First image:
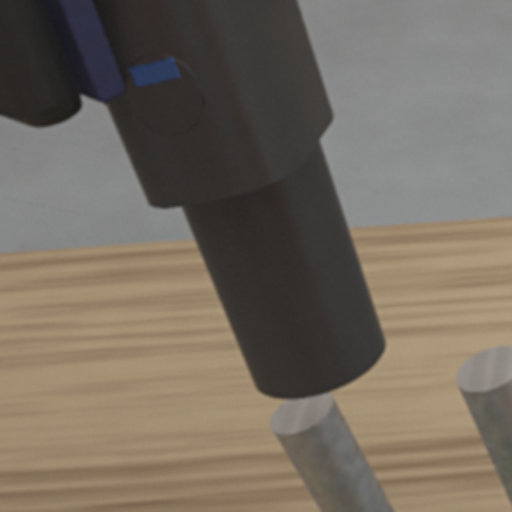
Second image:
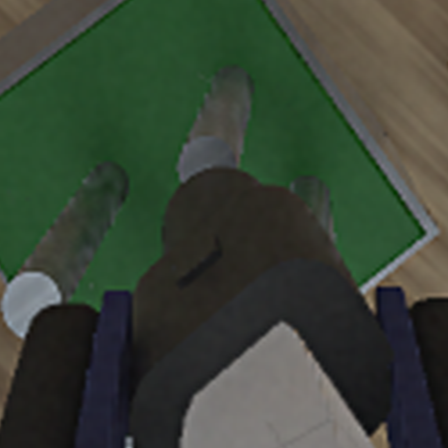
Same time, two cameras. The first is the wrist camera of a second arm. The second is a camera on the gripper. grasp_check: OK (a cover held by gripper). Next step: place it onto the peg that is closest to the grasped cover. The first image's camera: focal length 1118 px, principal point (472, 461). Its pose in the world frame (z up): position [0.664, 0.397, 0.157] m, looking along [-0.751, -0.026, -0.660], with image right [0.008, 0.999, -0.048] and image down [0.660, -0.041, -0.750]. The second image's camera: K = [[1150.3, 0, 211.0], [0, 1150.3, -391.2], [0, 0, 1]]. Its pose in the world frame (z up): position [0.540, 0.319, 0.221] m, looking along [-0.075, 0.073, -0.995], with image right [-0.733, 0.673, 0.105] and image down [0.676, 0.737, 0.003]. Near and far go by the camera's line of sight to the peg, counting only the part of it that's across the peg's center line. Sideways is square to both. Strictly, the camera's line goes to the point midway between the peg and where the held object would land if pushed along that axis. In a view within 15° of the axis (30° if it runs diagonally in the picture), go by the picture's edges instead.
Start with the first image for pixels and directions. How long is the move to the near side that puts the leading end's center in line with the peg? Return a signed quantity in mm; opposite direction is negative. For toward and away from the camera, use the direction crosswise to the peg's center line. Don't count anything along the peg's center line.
-3.8
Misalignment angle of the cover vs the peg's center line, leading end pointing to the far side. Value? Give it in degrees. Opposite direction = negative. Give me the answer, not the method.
-3
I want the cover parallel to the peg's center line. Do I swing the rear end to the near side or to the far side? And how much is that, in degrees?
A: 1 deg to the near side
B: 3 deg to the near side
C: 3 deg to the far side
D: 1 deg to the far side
B
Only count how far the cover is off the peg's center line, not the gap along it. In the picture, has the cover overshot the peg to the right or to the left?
It has overshot to the right.
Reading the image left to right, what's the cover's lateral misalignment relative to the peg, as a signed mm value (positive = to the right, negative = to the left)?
+3.9 mm
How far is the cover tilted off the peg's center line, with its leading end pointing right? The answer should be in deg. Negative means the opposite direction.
-7
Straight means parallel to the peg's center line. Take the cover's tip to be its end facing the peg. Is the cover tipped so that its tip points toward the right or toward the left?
Its tip points toward the left.
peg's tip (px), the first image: (301, 411)
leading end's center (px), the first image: (320, 363)
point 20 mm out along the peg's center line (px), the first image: (207, 245)
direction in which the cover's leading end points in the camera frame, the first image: [0.24, 0.81, 0.54]
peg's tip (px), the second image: (207, 167)
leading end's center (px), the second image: (221, 230)
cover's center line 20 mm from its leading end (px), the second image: (236, 291)
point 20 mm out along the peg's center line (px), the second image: (192, 214)
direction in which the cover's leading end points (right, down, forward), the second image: [-0.07, 0.23, 0.97]
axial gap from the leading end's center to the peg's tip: 5.8 mm
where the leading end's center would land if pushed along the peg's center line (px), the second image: (224, 215)
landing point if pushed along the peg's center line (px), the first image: (345, 409)
